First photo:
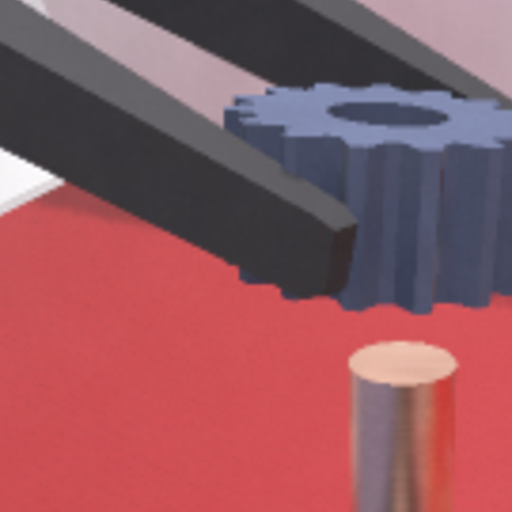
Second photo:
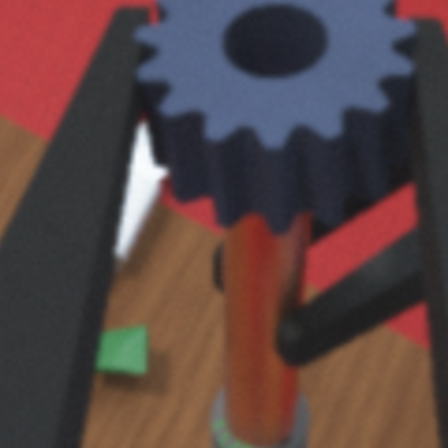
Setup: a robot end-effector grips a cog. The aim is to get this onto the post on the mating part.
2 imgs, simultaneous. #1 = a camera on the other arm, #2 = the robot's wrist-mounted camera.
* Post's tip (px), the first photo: (402, 362)
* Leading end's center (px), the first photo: (381, 264)
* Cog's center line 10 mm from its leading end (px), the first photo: (386, 153)
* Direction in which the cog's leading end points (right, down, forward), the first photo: [-0.07, 0.88, 0.47]
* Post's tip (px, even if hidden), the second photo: (268, 174)
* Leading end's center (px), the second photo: (280, 129)
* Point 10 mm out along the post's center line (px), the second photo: (270, 114)
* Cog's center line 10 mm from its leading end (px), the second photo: (276, 63)
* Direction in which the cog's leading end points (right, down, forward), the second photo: [0.02, 0.72, 0.69]
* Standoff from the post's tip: 9.6 mm
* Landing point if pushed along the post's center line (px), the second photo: (278, 185)
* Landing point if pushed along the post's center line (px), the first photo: (381, 362)
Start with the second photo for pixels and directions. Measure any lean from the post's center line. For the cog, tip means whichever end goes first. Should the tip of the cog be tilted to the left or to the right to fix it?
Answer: The tip should be tilted to the left.
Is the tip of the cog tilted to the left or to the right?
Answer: The tip is tilted to the right.
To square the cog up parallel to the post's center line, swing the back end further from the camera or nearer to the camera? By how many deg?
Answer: 0°
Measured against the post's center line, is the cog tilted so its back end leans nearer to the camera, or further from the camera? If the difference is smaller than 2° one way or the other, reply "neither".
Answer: neither
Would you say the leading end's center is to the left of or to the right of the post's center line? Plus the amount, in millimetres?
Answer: 1.2 mm right
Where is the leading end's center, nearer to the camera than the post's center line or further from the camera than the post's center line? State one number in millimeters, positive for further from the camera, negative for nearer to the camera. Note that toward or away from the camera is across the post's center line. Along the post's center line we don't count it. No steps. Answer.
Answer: -1.6
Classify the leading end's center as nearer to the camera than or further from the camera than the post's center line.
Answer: Nearer
